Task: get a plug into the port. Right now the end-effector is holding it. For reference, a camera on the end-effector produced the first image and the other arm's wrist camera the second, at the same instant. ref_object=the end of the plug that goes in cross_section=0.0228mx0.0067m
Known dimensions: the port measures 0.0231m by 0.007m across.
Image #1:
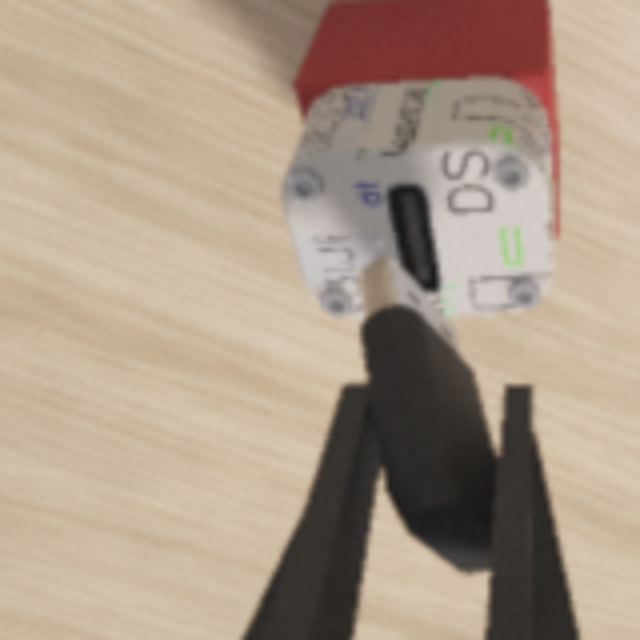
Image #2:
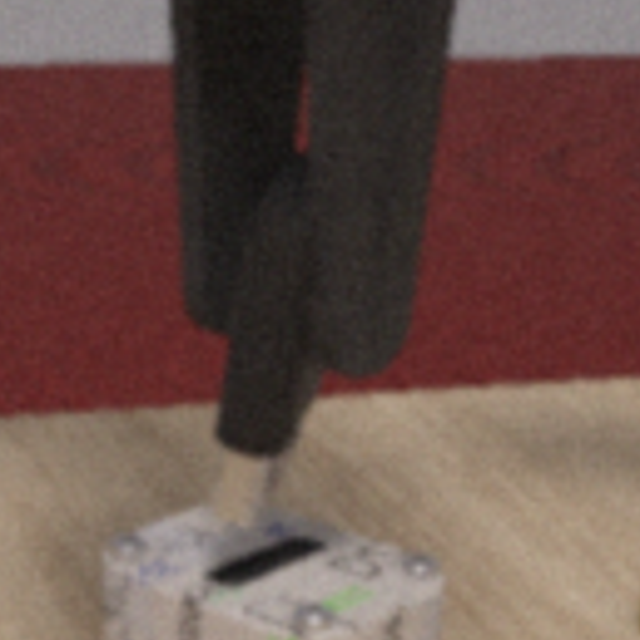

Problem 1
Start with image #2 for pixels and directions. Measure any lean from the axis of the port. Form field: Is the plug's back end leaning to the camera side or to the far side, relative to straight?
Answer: The back end leans 14° to the camera side.

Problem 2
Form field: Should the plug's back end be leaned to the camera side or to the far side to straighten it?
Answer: The back end should be leaned 14° to the far side.

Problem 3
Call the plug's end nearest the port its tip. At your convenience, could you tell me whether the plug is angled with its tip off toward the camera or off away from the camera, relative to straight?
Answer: Away

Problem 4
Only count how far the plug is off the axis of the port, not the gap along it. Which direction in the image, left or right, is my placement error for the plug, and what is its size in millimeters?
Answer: Left, 2.2 mm

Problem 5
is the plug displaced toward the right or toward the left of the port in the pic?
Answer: toward the left

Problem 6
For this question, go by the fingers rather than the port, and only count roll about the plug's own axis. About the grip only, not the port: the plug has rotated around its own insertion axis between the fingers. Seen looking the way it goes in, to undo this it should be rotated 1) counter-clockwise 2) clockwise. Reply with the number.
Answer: 2

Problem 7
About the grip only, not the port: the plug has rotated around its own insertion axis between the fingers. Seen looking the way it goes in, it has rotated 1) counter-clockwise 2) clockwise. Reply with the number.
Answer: 1

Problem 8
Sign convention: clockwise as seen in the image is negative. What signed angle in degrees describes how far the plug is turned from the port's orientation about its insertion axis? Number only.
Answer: 23

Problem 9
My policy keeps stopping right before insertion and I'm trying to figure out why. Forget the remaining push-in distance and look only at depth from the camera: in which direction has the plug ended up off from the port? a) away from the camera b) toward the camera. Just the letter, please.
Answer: b

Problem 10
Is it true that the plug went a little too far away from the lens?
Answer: No

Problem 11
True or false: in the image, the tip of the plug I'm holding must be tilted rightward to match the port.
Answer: True

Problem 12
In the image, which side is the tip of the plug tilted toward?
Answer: Left

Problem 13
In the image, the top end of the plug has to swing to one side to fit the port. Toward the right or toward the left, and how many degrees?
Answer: Toward the left, 7°
